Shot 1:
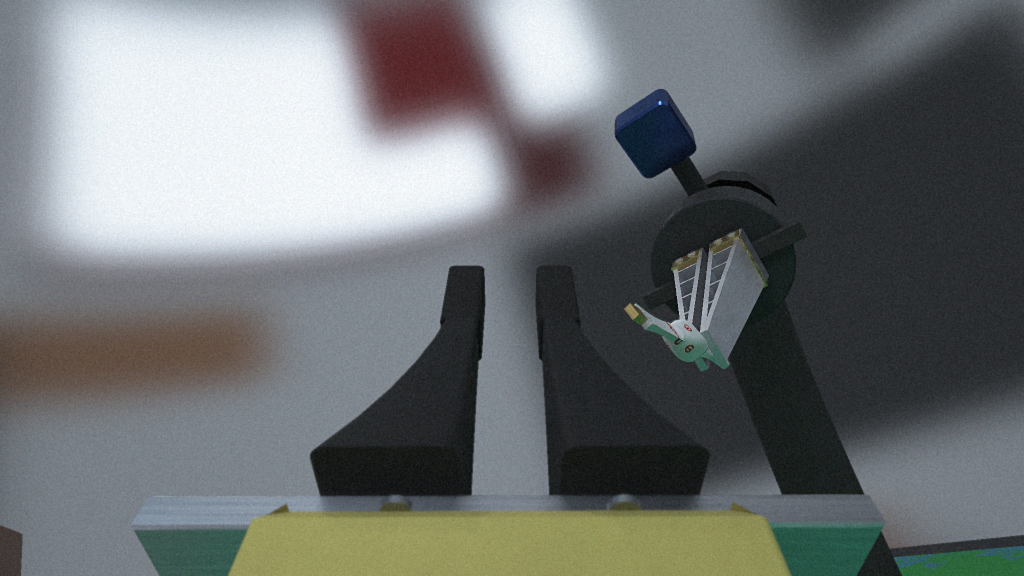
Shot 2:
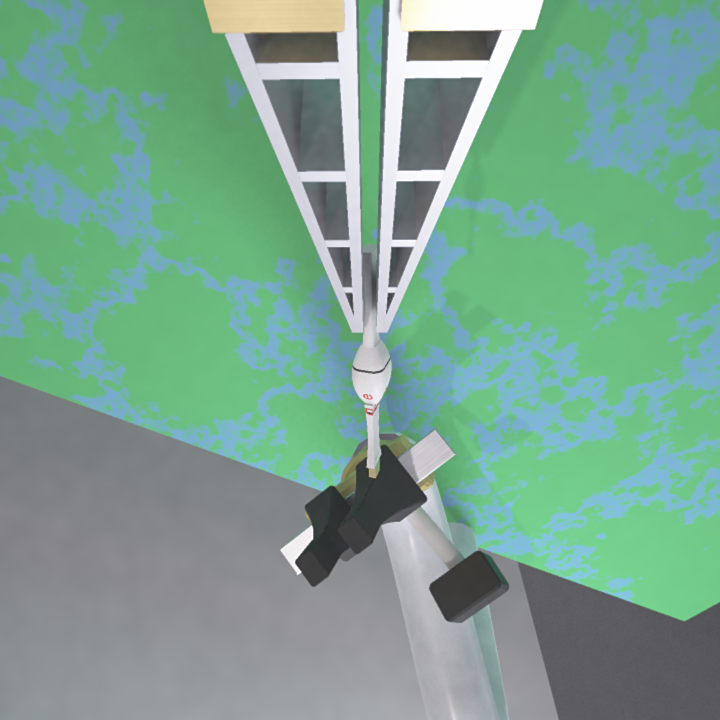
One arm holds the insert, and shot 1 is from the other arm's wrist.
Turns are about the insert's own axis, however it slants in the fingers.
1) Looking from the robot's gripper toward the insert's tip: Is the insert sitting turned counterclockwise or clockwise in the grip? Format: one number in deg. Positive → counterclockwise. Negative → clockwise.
-19
